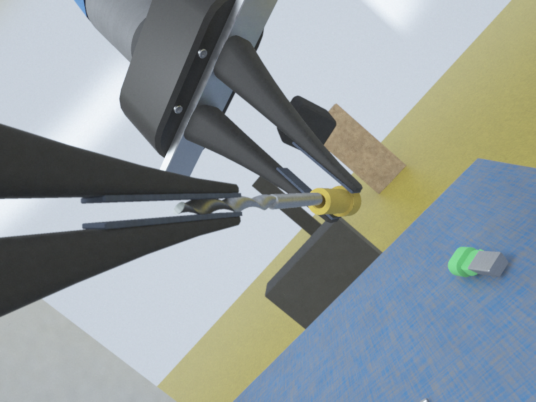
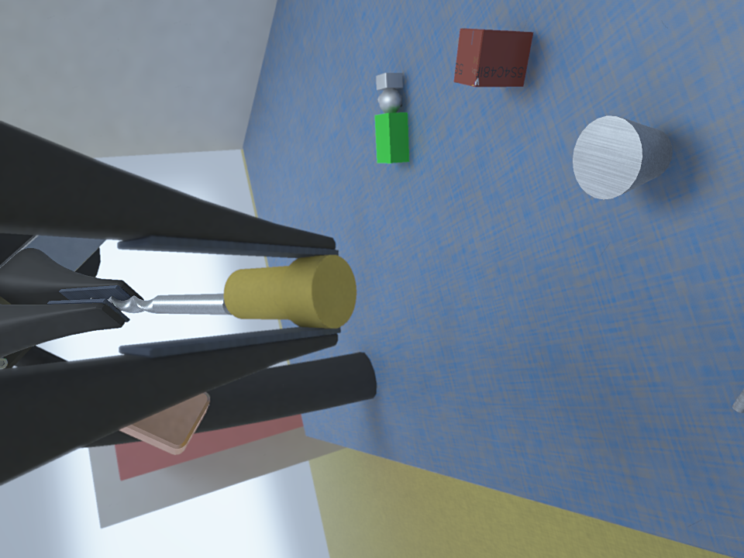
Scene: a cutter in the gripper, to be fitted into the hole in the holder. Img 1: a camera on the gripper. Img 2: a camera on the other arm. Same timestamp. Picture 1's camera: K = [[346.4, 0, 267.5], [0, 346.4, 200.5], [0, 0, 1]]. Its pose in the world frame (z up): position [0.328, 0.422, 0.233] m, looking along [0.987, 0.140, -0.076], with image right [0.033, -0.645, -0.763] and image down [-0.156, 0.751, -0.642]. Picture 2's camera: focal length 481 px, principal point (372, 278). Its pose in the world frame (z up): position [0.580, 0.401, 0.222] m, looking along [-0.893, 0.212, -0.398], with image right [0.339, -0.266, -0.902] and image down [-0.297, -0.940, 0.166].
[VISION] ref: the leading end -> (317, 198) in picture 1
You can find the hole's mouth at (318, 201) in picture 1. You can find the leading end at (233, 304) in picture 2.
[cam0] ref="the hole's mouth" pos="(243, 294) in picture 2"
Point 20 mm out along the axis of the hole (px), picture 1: (290, 201)
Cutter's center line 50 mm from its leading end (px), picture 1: (232, 204)
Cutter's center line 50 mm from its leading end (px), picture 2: (125, 304)
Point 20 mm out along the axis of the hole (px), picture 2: (188, 295)
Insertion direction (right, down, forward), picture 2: [0.84, -0.04, -0.55]
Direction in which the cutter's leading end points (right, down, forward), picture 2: [0.81, -0.03, -0.59]
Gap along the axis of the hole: 5 mm
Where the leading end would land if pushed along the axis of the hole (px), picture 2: (247, 304)
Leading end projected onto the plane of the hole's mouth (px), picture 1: (323, 198)
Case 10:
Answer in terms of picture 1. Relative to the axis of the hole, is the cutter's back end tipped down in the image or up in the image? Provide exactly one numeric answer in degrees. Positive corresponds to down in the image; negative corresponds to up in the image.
2
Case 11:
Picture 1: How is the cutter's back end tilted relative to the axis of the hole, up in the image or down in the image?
Down
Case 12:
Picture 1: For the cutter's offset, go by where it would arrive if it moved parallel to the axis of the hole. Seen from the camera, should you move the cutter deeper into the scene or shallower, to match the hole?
Deeper
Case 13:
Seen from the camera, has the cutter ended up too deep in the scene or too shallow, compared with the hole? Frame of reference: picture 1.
Too shallow
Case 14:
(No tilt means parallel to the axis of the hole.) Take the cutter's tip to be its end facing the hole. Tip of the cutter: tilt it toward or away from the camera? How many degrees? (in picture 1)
Toward, 2°
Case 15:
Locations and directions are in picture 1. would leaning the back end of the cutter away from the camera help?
yes
